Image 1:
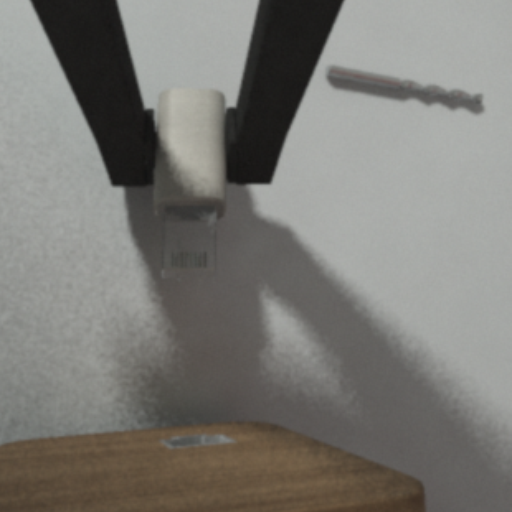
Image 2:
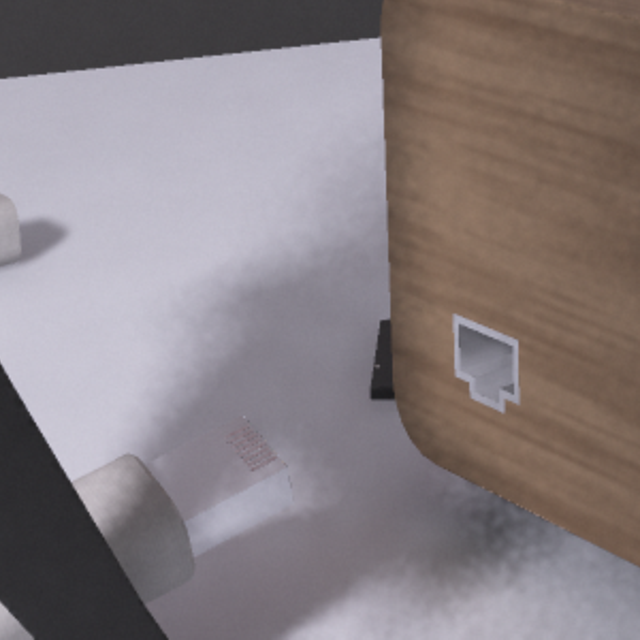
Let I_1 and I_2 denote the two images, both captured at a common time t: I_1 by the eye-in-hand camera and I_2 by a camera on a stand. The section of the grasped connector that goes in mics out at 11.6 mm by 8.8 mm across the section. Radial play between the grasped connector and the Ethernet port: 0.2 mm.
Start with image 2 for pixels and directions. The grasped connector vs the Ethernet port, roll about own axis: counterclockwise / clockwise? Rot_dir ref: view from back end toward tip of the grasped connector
clockwise
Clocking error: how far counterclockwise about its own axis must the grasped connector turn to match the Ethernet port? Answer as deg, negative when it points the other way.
16.9
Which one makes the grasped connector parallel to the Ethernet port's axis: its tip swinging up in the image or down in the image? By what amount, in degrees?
down, 9.5 degrees
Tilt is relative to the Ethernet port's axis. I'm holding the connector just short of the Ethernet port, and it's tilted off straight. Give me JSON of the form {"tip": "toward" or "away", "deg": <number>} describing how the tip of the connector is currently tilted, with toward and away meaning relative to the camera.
{"tip": "toward", "deg": 13.0}
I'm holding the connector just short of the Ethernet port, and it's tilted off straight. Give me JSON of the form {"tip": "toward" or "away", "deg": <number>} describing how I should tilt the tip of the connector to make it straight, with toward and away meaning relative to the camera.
{"tip": "away", "deg": 13.0}
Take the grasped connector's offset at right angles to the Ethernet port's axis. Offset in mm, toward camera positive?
-3 mm
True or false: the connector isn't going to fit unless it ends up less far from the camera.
True
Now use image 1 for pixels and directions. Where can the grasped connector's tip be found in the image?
[188, 274]
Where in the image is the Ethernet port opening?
[197, 441]
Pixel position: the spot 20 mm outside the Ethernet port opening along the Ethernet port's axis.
[193, 342]
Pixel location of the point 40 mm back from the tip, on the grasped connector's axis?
[191, 114]
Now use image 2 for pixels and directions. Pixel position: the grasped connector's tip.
[269, 458]
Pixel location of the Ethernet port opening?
[486, 358]
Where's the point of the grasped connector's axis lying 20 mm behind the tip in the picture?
[126, 533]
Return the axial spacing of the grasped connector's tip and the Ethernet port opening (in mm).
35 mm
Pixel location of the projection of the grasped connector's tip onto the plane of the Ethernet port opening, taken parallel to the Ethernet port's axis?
[483, 387]
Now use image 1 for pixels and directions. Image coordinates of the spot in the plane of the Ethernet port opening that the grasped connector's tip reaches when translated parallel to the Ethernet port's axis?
[194, 437]
